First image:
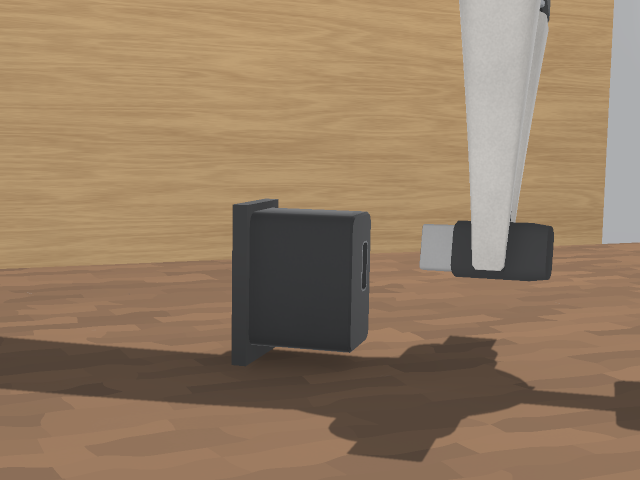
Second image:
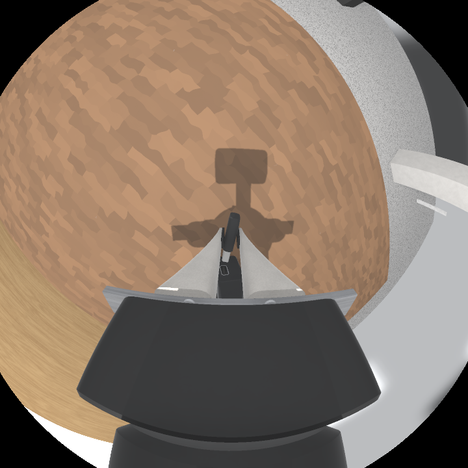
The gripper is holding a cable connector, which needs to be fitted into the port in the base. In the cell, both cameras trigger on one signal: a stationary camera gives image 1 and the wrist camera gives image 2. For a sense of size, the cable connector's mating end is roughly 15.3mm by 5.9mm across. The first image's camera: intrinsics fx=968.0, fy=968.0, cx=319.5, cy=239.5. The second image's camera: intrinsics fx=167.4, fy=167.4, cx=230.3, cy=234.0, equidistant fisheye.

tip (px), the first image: [423, 247]
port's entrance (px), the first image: [364, 265]
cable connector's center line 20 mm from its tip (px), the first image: [481, 249]
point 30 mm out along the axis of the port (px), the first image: [451, 270]
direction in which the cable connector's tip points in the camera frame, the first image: [-0.89, -0.04, 0.46]
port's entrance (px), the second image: [224, 270]
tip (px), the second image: [225, 257]
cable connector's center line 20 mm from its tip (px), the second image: [229, 239]
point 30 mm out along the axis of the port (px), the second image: [223, 245]
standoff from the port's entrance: 20 mm
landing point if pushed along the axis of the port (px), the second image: [225, 274]
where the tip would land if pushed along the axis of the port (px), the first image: [365, 244]
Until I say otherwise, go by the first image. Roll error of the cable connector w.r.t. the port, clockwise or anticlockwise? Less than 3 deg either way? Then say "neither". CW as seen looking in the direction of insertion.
clockwise
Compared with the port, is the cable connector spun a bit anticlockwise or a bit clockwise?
clockwise
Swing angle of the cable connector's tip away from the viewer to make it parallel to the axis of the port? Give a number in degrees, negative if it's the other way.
-12
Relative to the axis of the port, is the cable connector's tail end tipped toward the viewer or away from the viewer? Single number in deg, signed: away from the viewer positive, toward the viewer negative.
-12
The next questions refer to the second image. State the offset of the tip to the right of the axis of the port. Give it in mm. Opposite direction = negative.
1
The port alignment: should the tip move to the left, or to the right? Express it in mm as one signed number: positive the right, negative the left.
-1
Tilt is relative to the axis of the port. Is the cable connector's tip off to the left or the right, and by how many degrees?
The left, 12°
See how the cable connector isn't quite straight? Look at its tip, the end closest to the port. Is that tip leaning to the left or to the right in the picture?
Left
